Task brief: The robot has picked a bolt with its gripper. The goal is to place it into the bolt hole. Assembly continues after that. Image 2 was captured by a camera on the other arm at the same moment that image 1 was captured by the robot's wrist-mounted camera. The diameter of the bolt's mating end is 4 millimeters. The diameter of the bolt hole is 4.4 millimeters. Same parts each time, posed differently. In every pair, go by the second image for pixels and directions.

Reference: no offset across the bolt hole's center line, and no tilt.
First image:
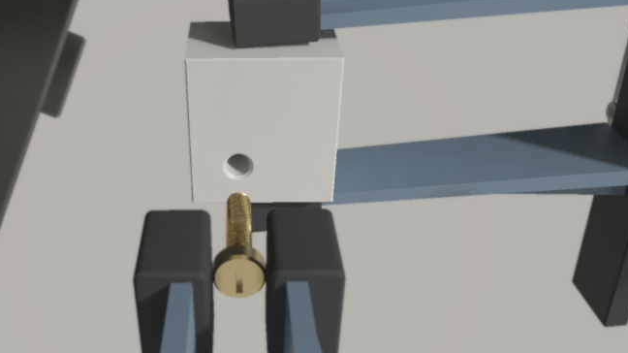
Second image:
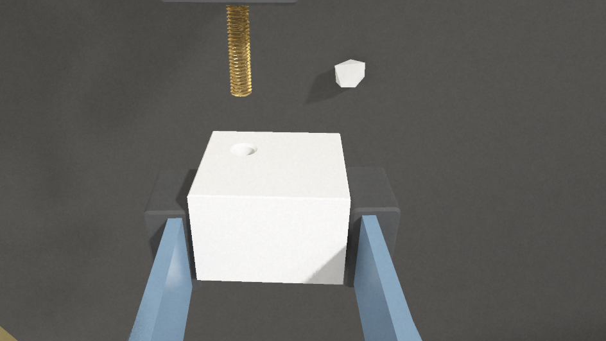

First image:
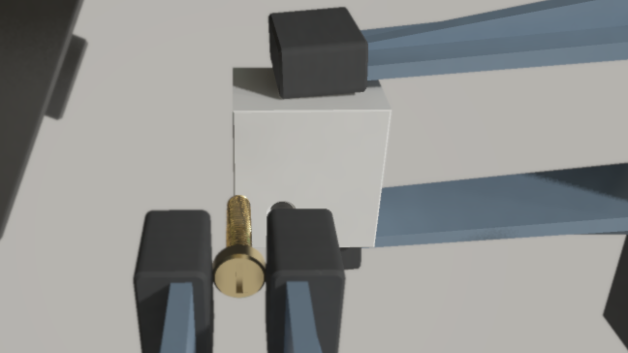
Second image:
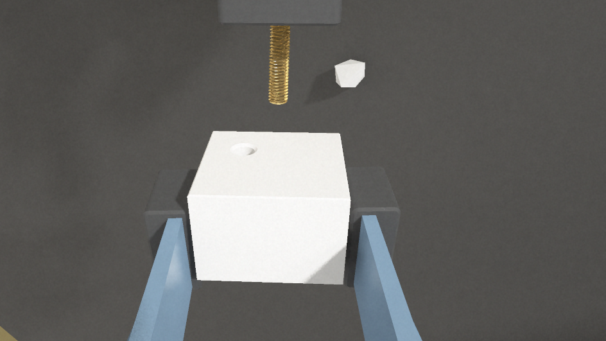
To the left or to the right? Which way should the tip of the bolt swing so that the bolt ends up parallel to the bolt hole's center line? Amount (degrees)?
Right, 2°

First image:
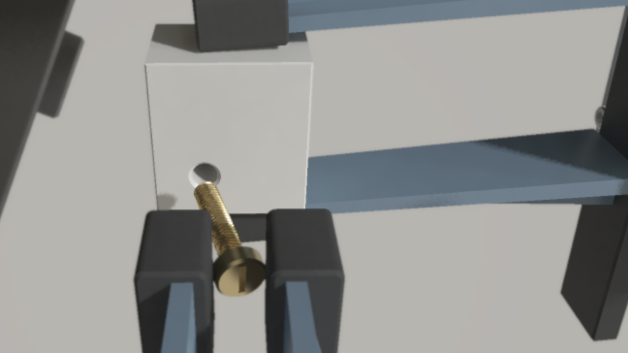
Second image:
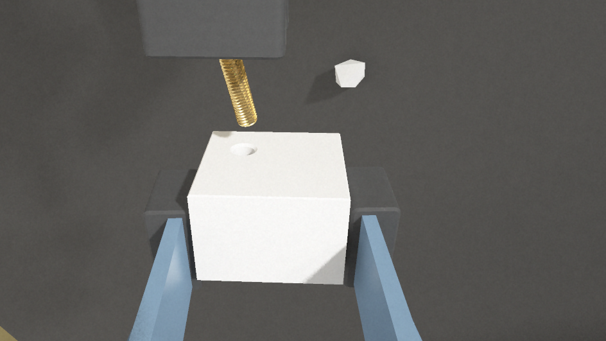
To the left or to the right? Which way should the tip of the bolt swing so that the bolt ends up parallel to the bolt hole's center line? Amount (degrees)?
Left, 11°

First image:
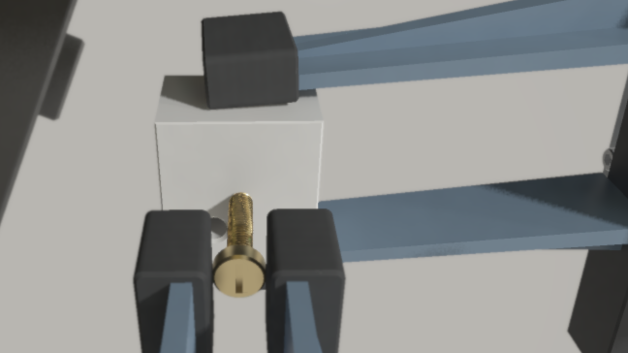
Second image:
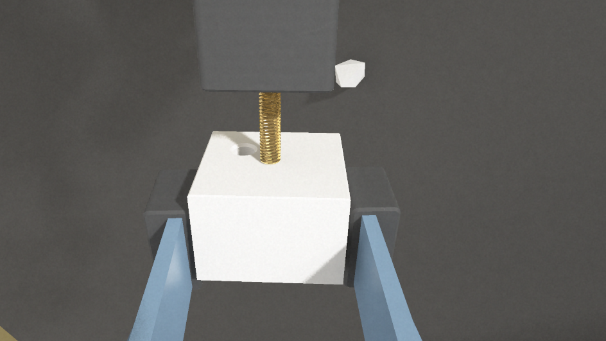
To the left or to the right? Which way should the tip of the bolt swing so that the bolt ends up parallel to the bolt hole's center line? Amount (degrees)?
0°

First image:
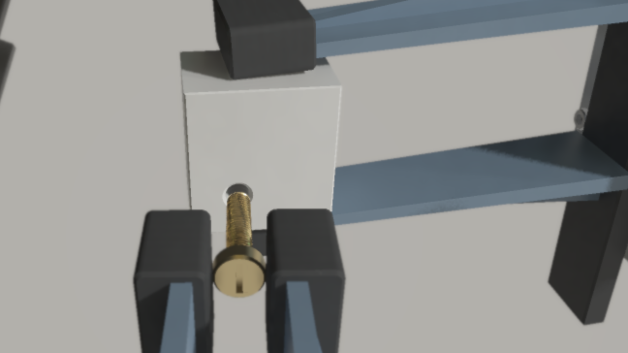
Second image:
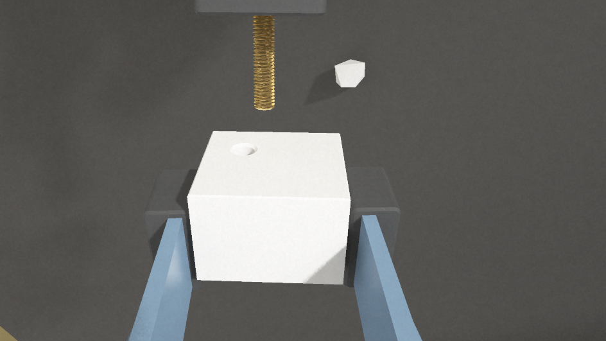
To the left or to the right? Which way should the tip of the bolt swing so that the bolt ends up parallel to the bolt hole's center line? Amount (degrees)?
Right, 1°

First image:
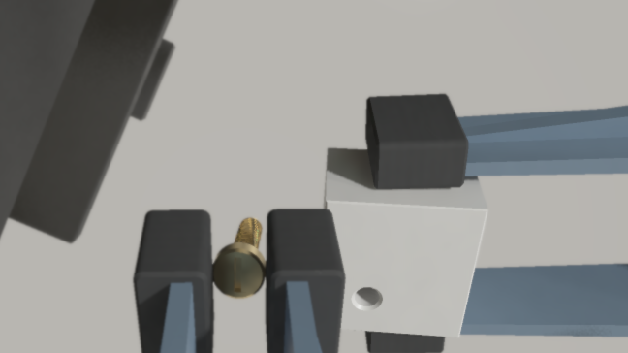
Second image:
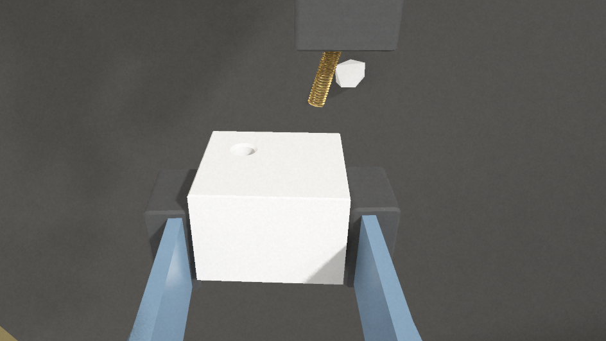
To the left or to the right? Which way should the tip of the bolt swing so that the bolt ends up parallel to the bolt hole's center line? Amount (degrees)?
Right, 15°
